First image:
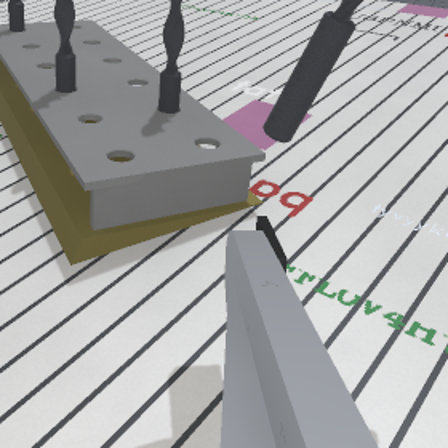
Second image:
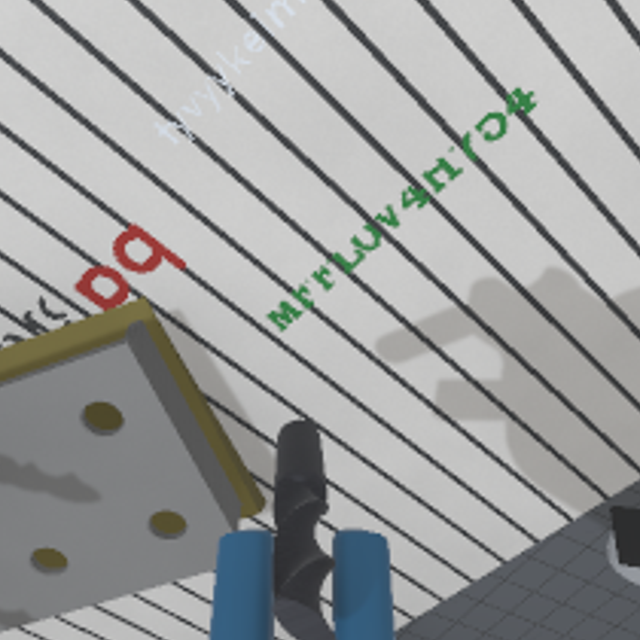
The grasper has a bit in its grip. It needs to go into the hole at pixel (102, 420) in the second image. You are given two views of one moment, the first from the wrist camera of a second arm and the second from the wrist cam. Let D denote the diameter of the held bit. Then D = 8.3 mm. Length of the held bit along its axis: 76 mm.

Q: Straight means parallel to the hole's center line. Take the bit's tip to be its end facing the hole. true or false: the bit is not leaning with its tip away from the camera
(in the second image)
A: false
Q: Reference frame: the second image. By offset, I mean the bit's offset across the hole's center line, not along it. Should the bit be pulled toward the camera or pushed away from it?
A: pushed
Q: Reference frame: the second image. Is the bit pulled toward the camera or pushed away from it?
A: pulled
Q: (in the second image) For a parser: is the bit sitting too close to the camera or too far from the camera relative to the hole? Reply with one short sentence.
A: It is too close to the camera.
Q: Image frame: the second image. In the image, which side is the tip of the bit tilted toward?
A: Right
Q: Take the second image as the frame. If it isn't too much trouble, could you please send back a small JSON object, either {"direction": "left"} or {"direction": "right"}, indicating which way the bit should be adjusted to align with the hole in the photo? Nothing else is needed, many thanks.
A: {"direction": "left"}
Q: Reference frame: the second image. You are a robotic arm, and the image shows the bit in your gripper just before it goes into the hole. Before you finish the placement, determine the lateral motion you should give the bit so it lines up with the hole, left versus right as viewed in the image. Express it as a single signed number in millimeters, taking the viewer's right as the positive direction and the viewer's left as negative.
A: -40 mm
